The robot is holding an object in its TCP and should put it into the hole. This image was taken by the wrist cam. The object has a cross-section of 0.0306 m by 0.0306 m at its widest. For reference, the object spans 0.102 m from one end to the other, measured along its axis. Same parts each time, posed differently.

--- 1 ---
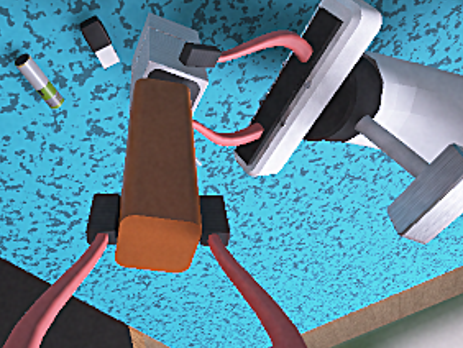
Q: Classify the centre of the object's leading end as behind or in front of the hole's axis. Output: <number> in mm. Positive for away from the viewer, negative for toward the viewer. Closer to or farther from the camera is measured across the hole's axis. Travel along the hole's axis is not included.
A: -1.8
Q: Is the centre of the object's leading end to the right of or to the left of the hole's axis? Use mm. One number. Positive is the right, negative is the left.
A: -5.0
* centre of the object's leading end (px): [159, 105]
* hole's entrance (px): [167, 99]
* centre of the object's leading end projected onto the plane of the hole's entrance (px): [158, 96]

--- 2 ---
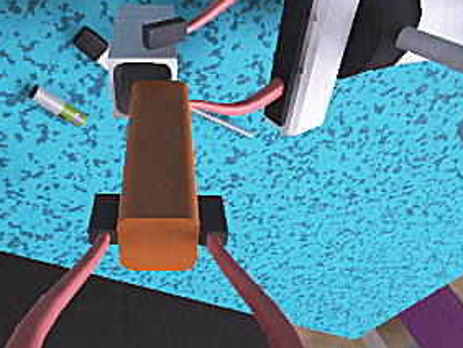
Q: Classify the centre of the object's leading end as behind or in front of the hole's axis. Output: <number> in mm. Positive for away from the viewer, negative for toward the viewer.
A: 8.7
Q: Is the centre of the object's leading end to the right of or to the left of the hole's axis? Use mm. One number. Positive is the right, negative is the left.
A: 9.5
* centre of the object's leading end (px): [159, 105]
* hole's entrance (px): [143, 89]
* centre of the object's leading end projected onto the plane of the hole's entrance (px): [159, 105]

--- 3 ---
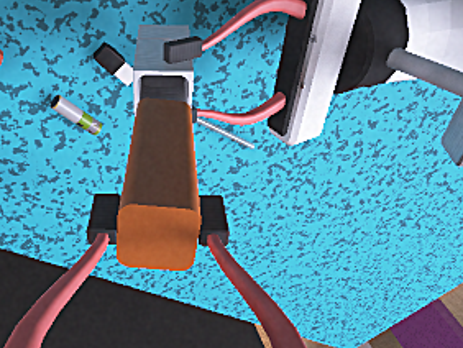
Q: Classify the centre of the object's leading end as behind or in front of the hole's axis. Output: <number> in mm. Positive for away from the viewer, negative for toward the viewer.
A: 3.0
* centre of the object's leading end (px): [162, 125]
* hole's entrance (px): [162, 99]
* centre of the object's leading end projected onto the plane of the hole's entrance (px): [162, 103]

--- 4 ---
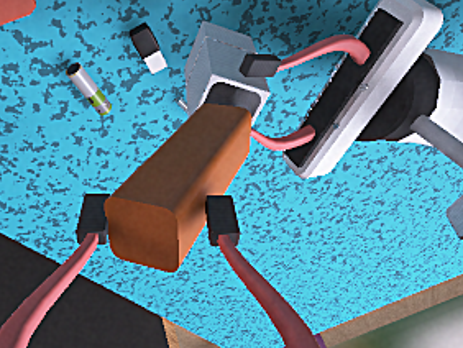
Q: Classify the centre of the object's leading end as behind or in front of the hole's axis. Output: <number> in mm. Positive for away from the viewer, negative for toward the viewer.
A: 3.4
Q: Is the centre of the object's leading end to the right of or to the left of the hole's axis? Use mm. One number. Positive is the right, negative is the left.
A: -4.7
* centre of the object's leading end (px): [223, 131]
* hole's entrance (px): [228, 110]
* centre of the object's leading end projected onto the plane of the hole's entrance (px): [221, 117]

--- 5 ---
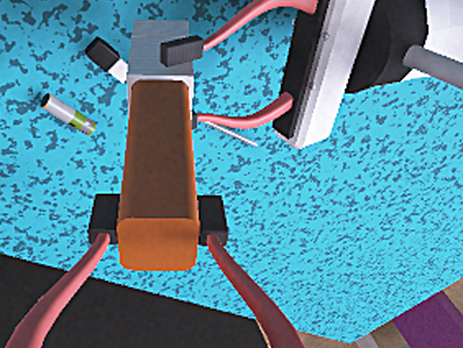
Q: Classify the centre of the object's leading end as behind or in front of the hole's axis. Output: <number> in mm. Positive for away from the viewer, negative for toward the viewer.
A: 0.0
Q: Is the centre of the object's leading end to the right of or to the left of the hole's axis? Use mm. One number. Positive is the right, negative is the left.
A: 0.0
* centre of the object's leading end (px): [159, 105]
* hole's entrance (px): [159, 105]
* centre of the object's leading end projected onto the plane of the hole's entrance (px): [159, 105]

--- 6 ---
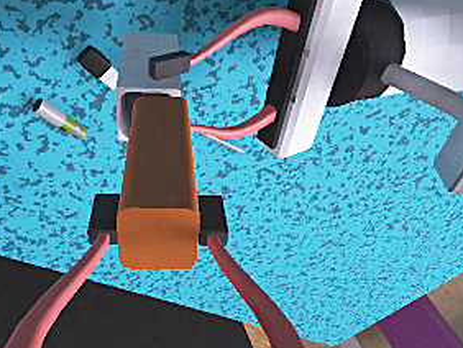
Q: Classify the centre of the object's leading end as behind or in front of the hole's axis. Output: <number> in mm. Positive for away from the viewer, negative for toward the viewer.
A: -0.6
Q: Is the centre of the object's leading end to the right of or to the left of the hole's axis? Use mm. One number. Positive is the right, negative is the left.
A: 7.6
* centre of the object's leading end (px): [160, 122]
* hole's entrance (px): [147, 116]
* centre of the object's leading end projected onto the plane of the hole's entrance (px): [160, 116]
